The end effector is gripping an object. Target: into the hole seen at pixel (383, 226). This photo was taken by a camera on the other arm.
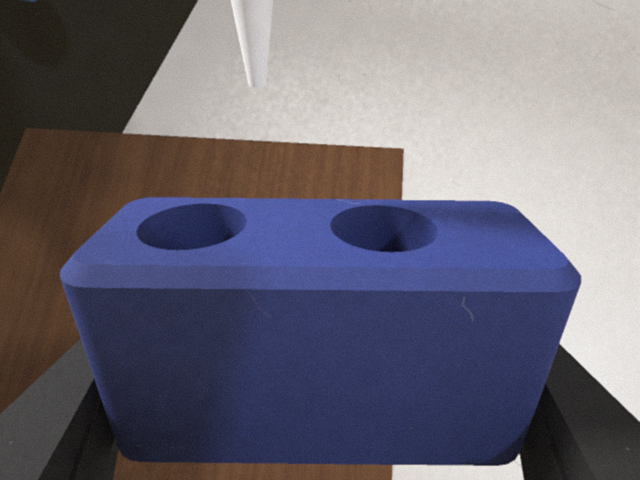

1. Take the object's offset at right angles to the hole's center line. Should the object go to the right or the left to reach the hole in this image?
The right
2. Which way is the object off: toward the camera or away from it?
Away from the camera, 9 mm.
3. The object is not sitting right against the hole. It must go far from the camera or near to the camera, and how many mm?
Near to the camera, by 9 mm.
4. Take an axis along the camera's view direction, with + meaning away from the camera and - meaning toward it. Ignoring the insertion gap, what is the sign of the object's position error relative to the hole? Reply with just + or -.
+
